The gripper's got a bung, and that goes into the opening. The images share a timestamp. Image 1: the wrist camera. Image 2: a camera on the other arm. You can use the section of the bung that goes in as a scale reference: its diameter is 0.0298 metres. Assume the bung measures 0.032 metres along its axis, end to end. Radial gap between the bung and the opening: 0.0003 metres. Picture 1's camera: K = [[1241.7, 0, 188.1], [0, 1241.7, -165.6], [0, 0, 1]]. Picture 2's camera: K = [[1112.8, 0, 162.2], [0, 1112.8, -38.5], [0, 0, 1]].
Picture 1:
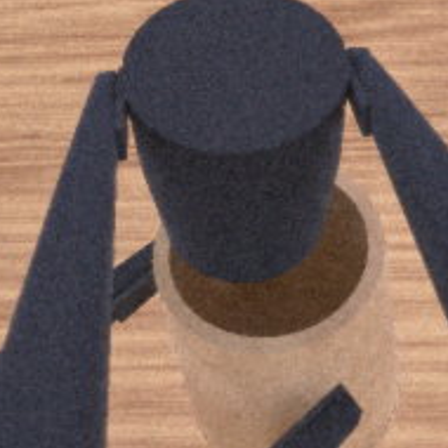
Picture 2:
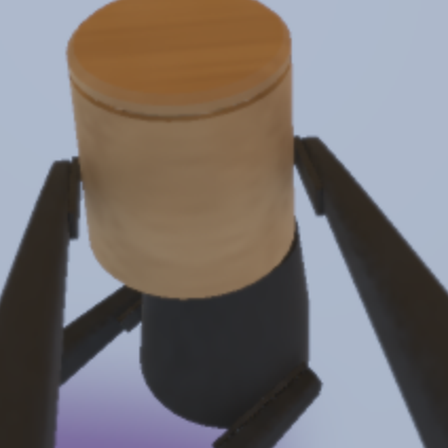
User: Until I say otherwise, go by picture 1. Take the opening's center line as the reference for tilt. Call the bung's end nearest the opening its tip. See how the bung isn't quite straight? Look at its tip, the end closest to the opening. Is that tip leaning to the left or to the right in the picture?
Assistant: Left

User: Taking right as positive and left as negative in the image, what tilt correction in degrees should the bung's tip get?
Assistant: 5°

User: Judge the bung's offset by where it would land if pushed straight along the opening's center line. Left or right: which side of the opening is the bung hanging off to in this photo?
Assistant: left

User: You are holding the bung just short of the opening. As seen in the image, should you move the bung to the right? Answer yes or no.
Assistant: Yes

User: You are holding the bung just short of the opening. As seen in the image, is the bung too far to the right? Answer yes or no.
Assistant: No

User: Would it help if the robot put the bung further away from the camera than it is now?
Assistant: No
